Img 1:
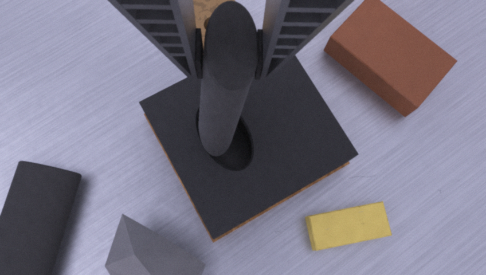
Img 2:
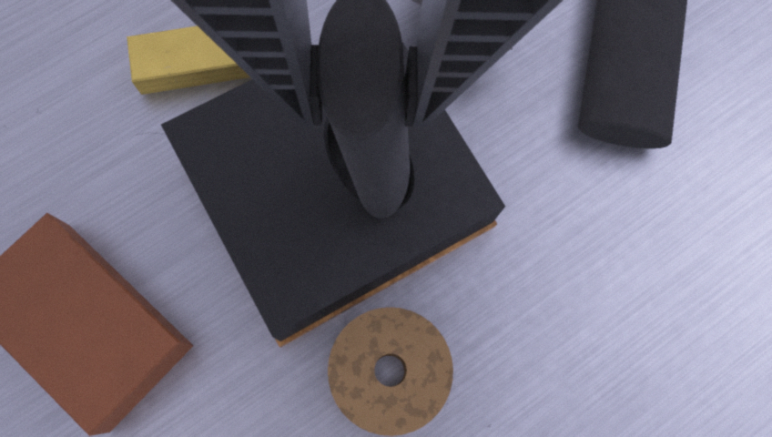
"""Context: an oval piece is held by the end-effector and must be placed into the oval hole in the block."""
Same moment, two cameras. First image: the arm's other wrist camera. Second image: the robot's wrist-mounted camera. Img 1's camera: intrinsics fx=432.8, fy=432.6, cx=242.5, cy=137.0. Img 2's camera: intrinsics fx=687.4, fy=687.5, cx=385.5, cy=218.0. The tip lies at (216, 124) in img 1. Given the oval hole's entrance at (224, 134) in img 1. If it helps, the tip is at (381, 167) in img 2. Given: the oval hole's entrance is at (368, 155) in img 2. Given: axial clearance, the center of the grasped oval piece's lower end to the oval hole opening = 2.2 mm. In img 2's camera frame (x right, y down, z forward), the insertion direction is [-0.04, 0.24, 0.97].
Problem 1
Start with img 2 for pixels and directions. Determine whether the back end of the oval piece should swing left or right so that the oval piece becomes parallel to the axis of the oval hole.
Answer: right

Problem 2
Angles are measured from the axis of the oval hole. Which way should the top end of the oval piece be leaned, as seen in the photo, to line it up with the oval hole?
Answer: Right

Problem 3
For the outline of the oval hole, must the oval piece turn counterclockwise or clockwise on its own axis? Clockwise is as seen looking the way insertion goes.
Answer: counterclockwise

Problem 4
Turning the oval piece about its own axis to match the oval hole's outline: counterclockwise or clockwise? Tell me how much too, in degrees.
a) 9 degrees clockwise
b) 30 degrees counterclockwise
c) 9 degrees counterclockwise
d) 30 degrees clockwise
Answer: b

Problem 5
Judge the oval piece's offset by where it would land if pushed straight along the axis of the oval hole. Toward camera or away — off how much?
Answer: 4 mm toward the camera.

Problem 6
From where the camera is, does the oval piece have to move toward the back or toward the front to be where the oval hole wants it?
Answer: back

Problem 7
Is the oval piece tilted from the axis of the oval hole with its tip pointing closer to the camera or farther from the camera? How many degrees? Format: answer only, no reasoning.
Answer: 3 degrees farther
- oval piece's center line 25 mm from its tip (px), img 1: (219, 105)
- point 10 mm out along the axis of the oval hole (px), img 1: (224, 129)
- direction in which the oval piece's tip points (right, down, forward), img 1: [-0.12, 0.29, 0.95]
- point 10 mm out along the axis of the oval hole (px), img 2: (369, 144)
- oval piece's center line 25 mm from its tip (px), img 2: (376, 142)
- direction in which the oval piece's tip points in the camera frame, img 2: [0.05, 0.19, 0.98]
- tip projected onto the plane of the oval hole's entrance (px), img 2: (381, 169)
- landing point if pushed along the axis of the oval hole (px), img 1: (216, 125)

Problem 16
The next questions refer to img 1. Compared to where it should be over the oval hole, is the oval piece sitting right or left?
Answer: left

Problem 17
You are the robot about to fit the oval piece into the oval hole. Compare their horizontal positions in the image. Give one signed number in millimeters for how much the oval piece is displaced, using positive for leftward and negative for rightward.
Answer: +4 mm

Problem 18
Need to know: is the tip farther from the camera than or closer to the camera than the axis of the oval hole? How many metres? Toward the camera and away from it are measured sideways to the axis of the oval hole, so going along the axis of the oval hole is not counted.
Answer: 0.005 m farther

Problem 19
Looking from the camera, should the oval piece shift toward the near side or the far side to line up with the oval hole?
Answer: Near side
